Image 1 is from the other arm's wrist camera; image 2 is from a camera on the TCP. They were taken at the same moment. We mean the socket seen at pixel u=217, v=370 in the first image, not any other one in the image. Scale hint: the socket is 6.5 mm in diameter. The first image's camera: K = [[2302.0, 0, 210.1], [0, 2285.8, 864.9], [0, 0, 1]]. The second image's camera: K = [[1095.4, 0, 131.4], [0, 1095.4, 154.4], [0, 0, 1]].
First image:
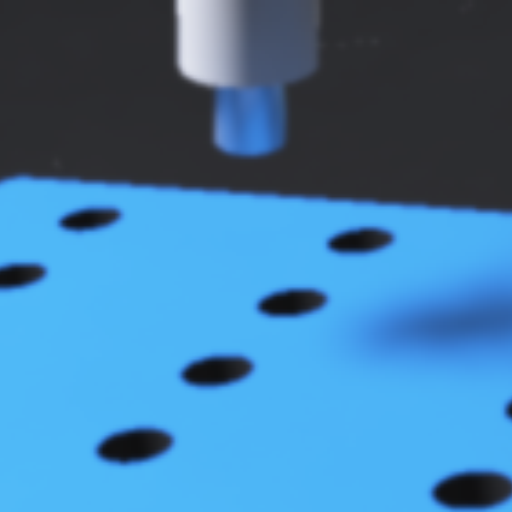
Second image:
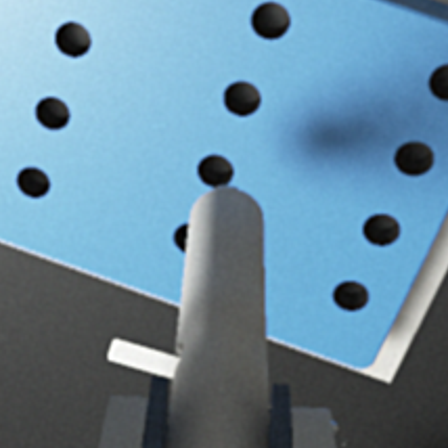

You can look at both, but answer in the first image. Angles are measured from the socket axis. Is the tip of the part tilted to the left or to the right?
The tip is tilted to the left.

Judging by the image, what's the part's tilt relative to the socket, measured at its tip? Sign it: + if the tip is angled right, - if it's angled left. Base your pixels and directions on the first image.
-6°

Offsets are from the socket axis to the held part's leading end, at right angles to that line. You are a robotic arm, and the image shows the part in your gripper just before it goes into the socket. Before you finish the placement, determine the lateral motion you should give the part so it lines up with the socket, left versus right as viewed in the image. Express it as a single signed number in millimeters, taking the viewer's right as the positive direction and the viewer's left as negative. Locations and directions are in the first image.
-5 mm

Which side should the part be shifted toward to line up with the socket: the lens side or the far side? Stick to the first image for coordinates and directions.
the lens side

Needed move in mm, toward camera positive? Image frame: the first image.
3 mm
